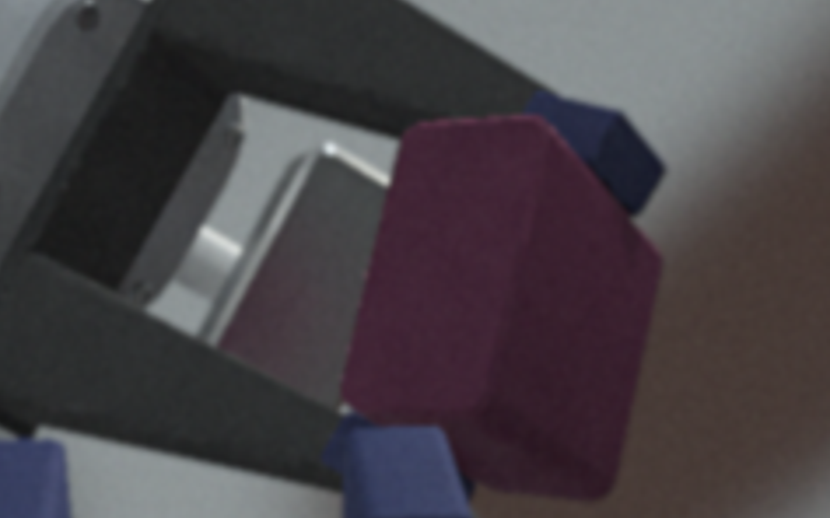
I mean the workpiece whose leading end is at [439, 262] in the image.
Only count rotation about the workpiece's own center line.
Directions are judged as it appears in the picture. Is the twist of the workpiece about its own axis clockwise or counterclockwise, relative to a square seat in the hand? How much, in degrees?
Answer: Counterclockwise, 19°
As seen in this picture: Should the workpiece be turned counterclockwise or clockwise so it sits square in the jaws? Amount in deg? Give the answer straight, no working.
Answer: Clockwise, 19°
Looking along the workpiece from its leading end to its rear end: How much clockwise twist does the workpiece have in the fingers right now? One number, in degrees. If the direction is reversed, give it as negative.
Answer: -19
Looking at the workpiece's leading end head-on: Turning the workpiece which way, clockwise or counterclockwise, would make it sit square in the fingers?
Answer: Clockwise
